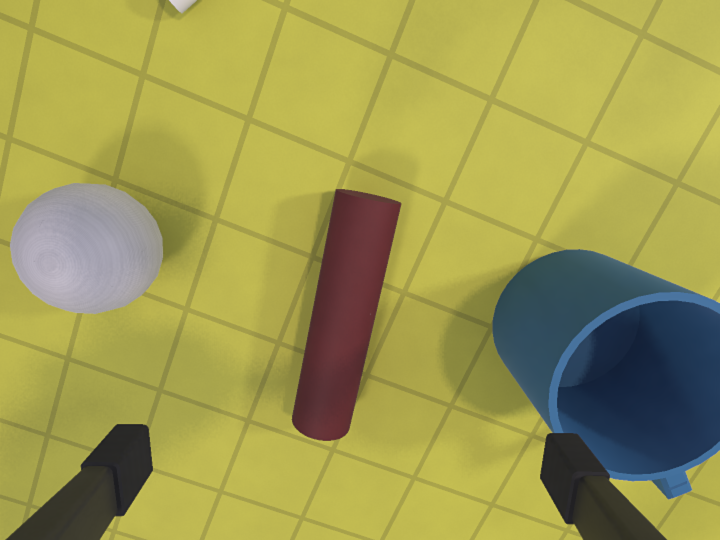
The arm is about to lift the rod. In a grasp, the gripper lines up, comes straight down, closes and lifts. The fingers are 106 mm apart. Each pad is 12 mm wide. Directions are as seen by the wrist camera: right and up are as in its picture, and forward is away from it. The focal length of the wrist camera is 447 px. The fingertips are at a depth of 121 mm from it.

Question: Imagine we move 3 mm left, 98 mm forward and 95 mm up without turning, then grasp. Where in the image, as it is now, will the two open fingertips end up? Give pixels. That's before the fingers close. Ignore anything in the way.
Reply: [239, 173] and [456, 179]

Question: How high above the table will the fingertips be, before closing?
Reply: 21 mm

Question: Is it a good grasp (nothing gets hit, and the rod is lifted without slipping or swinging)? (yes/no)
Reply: no

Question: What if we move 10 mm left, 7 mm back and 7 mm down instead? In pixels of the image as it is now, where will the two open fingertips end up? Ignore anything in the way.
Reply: [102, 484] and [515, 491]

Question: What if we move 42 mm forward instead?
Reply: [205, 402] and [495, 408]
